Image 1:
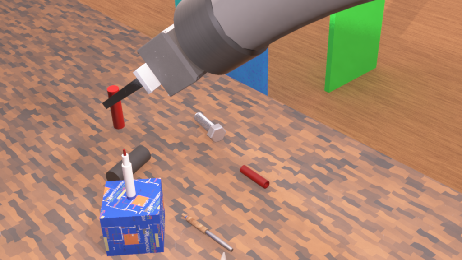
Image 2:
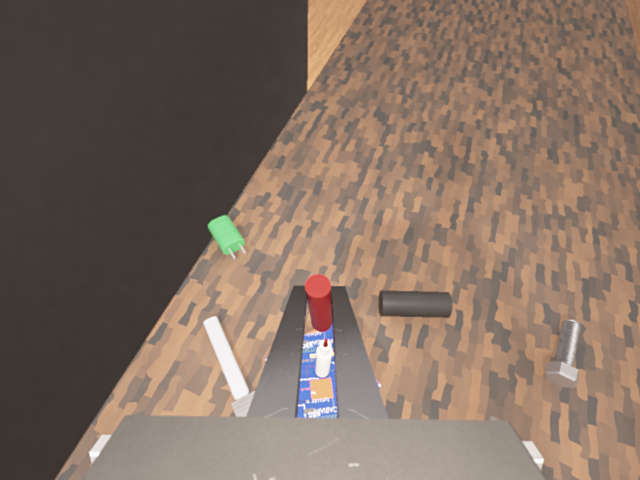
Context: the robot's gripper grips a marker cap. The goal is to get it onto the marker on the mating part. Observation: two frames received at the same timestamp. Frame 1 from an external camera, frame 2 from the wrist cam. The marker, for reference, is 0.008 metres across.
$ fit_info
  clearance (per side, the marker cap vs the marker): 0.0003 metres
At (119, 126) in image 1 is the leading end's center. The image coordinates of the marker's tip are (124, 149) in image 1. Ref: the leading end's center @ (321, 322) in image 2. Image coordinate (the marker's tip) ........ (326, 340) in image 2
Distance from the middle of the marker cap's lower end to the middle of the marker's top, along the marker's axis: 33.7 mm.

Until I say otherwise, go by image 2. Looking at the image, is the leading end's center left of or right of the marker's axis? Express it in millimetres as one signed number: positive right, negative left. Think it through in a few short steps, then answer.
Leading end at (321, 322), marker at (326, 340)
Gap along the axis ≈ 33.7 mm
Pushed straight on, it lands at (320, 343)
Its miss has a component of 5.7 px left
Scale that way ≈ 1.54 px/mm
Offset = 5.7 / 1.54 = 3.7 mm
=> -3.7
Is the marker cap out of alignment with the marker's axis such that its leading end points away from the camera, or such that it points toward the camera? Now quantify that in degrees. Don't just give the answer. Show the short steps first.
If it were straight, the marker cap would be seen about 23° from end-on
It's seen about 20° from end-on
Its back end leans 23 - 20 = 3° toward the camera, so its leading end points away from the camera
=> away, 3°
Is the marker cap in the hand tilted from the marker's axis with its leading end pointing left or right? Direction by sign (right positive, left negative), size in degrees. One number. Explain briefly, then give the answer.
Leading end at (321, 322)
30 mm back along its center line: (319, 301)
If it were straight, that would be at (324, 298)
The difference has a component of 4.0 px left
At about 1.95 px/mm, that's 4.0 / 1.95 = 2.1 mm
Its back end leans asin(2.1 / 30) = 4° that way, so its leading end points right
=> +4
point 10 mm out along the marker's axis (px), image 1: (122, 141)
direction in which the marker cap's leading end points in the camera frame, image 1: [0.01, 0.78, 0.62]
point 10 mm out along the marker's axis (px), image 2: (326, 334)
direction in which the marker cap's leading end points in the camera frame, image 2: [0.04, 0.53, 0.85]
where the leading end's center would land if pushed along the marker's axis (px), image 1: (123, 151)
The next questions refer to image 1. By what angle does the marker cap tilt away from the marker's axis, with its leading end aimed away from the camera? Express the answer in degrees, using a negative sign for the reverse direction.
+5
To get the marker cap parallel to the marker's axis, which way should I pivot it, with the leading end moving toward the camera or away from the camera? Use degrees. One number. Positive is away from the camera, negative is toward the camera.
-5
